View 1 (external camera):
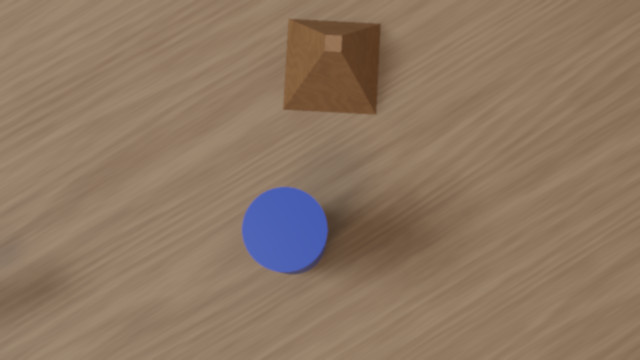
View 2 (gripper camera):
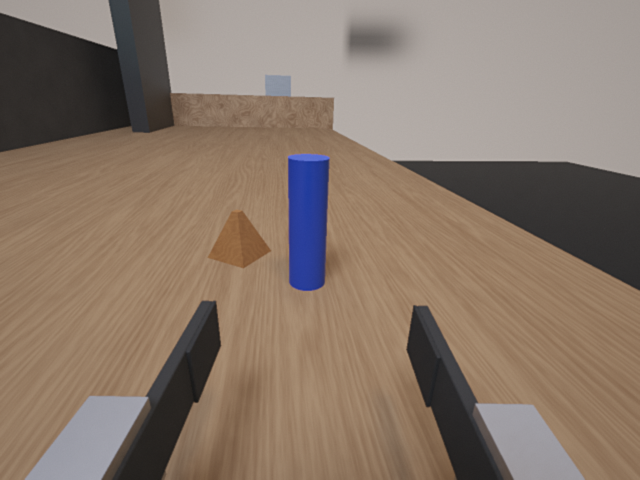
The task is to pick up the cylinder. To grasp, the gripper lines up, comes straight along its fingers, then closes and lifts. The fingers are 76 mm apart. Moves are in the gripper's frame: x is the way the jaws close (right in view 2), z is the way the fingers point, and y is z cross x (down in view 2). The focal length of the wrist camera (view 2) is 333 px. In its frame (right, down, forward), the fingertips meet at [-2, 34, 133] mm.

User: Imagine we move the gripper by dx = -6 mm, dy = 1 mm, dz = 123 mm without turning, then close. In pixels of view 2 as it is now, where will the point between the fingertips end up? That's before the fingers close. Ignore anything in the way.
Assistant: [309, 222]

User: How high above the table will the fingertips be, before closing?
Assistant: 46 mm

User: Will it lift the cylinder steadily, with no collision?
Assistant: Yes
